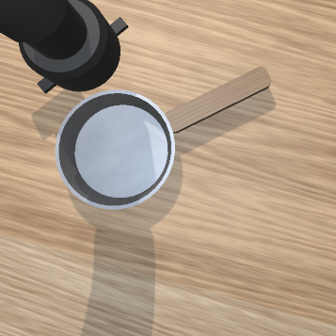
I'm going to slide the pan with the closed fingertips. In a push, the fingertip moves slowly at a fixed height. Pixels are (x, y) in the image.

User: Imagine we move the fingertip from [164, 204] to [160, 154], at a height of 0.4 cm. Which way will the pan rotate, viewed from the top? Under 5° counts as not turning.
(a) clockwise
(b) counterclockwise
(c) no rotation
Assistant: b
